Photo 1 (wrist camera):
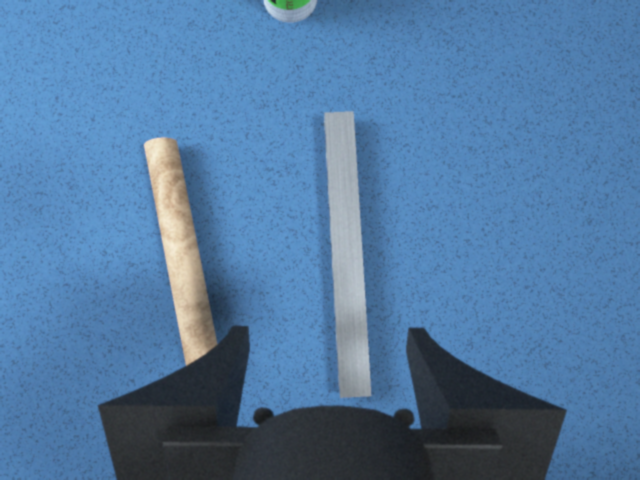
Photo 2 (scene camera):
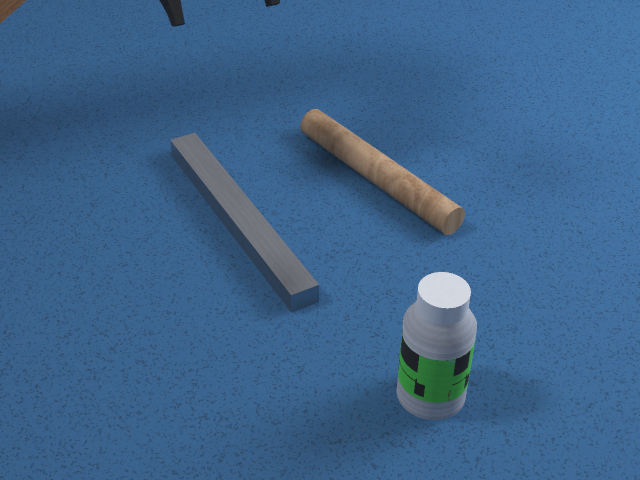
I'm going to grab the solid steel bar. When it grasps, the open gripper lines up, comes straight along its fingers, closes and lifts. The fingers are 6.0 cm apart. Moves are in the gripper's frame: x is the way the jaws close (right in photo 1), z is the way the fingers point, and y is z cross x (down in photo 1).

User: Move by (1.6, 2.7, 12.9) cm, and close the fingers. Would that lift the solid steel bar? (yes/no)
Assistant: yes

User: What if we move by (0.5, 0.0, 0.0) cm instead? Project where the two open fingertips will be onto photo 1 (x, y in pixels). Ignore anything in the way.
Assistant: (263, 337) and (421, 338)

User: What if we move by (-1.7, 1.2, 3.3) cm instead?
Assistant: (224, 314) and (354, 315)

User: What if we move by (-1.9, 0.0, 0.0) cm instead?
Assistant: (200, 336) and (357, 338)

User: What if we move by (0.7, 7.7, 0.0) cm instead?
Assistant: (274, 477) and (407, 478)
